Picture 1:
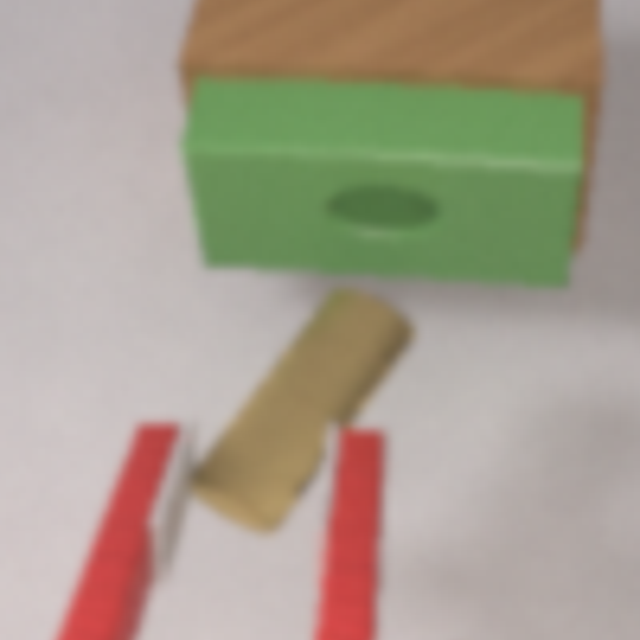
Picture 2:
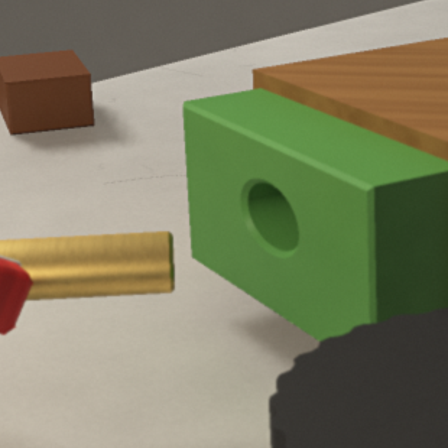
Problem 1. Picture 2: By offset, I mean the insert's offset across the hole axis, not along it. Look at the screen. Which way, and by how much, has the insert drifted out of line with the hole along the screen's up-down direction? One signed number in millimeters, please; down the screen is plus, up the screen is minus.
+3.3 mm
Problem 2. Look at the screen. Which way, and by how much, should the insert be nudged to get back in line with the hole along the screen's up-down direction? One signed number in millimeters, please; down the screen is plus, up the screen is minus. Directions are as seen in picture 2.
-3.3 mm
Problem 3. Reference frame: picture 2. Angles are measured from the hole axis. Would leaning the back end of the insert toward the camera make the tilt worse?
No
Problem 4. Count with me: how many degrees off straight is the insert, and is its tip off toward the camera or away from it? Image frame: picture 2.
23 degrees, toward the camera.
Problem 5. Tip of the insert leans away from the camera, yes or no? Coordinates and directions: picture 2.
No
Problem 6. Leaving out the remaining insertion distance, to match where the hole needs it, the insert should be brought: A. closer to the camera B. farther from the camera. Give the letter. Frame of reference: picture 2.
A
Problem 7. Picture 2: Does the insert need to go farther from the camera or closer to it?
Closer to the camera, by 1.1 mm.
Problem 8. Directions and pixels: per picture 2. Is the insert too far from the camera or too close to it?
Too far from the camera, by 1.1 mm.
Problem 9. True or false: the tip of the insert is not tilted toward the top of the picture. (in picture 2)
True
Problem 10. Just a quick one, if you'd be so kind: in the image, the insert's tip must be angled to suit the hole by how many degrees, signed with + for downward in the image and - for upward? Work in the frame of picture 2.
-9°
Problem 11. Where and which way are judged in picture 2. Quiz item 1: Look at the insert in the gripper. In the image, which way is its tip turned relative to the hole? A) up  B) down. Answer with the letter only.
B
